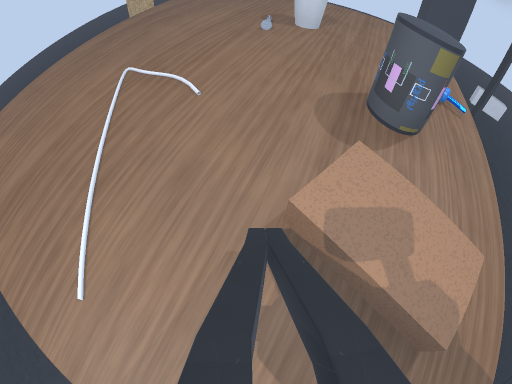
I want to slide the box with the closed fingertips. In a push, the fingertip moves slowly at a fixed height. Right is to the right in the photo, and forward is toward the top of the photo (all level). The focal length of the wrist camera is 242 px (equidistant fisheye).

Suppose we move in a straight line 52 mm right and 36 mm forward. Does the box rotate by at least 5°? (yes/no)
yes
